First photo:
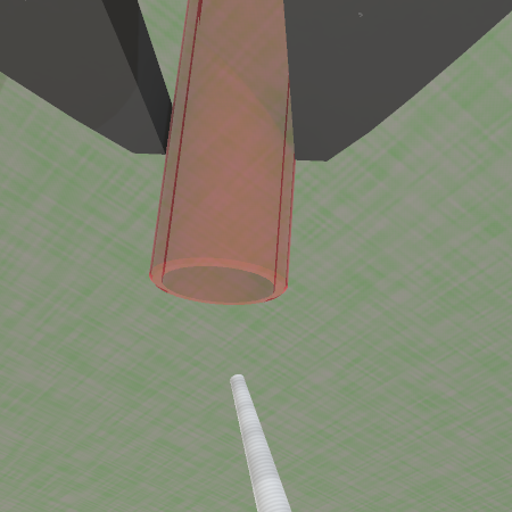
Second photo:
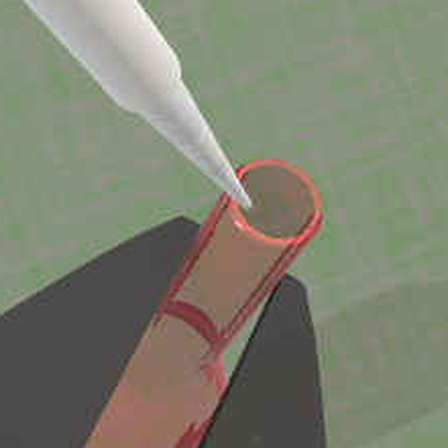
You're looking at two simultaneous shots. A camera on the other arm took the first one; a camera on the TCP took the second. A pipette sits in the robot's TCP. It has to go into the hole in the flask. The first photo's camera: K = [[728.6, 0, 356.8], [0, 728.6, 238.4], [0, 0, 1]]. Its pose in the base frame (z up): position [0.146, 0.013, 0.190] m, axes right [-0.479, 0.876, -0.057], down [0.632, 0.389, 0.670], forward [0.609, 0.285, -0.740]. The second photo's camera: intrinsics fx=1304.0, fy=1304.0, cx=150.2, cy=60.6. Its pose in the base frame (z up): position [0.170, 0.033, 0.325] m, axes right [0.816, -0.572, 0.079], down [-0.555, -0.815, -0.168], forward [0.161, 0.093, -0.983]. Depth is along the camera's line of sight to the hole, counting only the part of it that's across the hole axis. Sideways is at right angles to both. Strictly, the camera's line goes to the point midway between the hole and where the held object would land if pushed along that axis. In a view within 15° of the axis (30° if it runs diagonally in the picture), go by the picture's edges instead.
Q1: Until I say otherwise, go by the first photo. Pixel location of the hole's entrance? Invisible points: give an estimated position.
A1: (219, 285)

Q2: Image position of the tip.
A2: (236, 378)

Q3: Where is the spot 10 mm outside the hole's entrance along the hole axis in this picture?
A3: (209, 378)

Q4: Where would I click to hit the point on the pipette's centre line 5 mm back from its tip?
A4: (250, 425)

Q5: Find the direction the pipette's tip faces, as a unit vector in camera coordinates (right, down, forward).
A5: [-0.33, -0.65, 0.69]

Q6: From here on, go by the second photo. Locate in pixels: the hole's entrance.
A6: (275, 201)

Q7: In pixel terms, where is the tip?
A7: (247, 205)

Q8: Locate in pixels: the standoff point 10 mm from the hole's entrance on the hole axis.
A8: (298, 168)

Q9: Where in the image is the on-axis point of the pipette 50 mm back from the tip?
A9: (148, 81)

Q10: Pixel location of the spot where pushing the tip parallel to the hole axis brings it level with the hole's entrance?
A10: (222, 243)

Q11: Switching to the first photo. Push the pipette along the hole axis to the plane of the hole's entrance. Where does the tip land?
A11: (247, 250)

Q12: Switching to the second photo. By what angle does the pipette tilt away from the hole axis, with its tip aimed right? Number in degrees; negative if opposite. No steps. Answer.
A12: +17

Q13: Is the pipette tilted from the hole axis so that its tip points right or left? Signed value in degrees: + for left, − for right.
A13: -17

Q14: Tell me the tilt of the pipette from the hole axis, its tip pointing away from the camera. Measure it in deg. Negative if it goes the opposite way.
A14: +27

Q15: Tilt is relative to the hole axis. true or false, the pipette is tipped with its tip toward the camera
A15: false

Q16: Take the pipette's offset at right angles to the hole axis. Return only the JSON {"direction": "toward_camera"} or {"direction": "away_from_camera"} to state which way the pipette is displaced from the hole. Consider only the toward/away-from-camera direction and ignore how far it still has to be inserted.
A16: {"direction": "toward_camera"}

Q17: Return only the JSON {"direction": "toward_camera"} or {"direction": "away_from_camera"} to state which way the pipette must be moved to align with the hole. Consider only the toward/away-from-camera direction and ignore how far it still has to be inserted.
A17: {"direction": "away_from_camera"}

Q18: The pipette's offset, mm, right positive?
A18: -2.9 mm
